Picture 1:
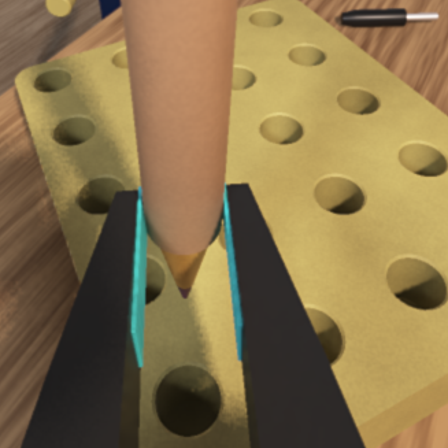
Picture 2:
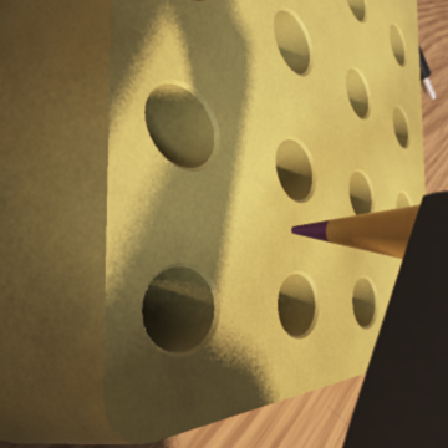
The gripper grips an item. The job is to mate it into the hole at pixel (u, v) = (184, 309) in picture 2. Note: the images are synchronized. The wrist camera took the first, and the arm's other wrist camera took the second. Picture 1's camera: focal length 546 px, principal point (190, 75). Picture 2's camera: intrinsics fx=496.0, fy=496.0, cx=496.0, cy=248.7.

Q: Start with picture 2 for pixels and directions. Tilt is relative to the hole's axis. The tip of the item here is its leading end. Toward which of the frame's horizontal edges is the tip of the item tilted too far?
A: Toward the top edge
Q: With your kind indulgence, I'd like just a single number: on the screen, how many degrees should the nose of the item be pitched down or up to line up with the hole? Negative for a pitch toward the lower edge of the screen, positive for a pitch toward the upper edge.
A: -7°
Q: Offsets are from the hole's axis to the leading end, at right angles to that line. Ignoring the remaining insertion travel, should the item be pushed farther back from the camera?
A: No.
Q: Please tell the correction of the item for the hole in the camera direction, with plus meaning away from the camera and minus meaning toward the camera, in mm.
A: -8 mm
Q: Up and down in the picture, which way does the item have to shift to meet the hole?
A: Down
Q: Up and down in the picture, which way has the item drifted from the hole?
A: Up
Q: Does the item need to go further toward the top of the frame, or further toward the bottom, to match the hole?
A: Further toward the bottom
